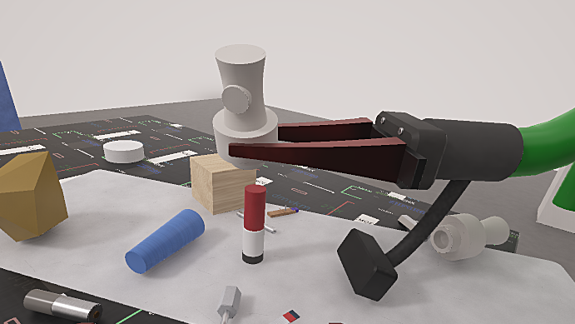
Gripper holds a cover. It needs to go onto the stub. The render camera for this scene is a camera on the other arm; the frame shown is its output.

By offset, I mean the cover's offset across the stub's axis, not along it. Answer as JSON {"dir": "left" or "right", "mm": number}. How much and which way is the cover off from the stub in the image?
{"dir": "left", "mm": 6.4}
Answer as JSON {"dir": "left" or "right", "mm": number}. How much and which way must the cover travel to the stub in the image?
{"dir": "right", "mm": 6.4}
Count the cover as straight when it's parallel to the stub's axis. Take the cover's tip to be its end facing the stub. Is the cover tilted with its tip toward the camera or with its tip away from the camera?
It's tilted 18° with its tip away from the camera.
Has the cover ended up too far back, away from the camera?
No
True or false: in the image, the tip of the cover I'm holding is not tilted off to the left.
True
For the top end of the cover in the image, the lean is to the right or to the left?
left
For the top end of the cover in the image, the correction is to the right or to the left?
right
